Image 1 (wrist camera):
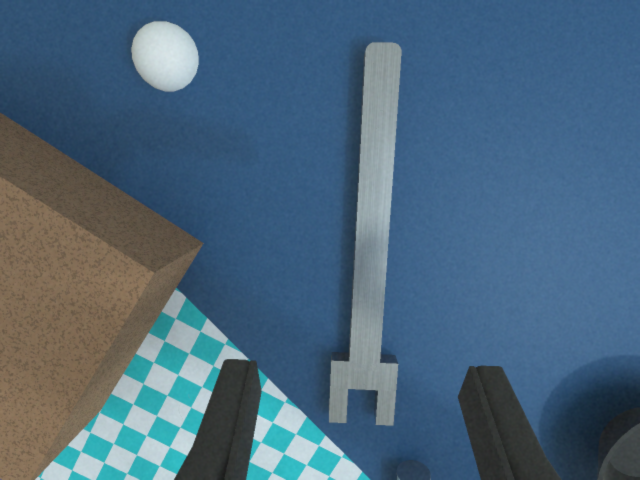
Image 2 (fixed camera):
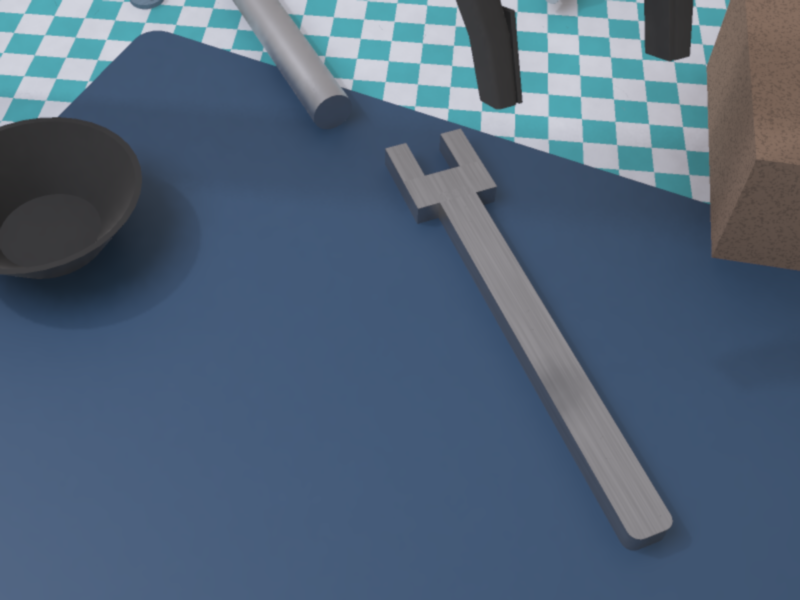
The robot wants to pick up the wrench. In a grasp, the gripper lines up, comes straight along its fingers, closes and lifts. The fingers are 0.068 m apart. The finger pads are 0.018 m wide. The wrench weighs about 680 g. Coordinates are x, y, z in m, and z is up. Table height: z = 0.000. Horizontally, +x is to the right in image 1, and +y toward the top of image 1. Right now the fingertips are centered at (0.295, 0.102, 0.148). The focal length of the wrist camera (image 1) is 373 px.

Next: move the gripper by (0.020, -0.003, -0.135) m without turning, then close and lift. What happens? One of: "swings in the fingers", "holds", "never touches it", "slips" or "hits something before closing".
holds

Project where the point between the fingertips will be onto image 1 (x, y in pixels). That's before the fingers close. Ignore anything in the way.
(376, 273)

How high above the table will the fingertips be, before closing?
0.013 m
